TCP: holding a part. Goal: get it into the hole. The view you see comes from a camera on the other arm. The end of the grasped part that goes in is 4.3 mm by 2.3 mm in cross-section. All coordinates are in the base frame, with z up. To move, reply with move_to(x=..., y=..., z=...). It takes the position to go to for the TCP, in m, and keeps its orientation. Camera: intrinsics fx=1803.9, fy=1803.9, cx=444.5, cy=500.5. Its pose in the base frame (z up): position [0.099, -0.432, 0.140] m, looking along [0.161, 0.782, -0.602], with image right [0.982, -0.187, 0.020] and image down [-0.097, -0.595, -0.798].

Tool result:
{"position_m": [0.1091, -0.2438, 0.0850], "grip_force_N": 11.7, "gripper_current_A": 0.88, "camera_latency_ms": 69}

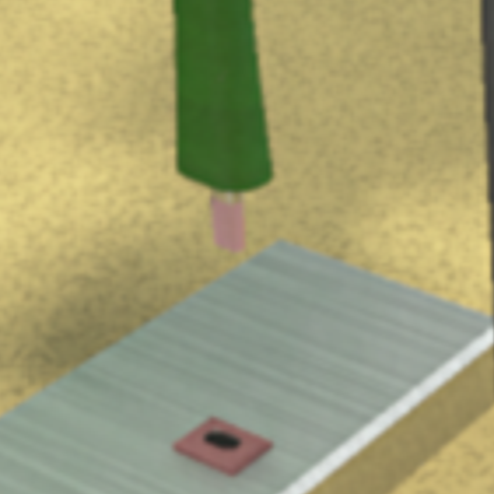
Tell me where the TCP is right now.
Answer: [0.1091, -0.2438, 0.0850]
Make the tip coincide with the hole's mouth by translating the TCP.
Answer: move_to(x=0.1062, y=-0.2523, z=0.0630)
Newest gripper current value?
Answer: 0.88 A
